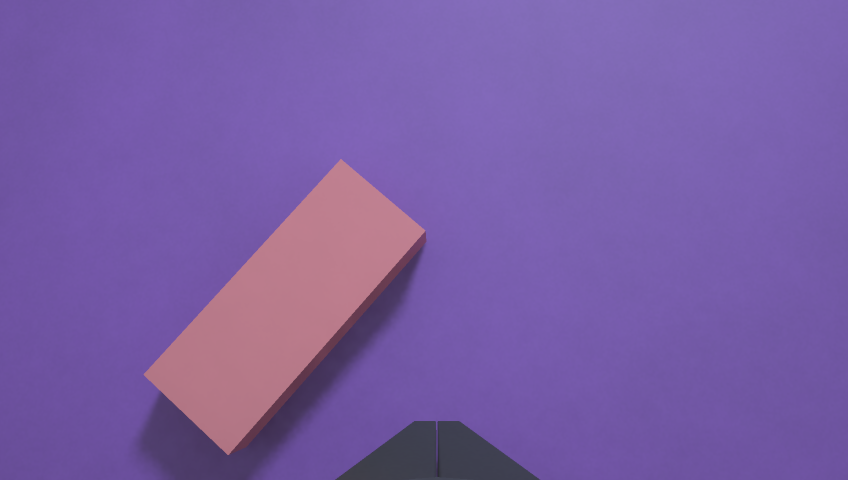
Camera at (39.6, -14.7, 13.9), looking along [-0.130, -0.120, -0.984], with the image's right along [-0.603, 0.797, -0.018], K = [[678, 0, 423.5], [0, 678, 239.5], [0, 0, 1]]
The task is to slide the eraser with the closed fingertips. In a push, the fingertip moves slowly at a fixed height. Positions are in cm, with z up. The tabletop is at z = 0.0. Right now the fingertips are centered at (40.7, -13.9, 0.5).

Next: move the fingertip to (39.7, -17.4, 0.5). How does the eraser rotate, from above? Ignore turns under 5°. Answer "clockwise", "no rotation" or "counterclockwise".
counterclockwise

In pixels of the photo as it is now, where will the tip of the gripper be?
(321, 279)

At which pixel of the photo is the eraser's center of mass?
(293, 304)
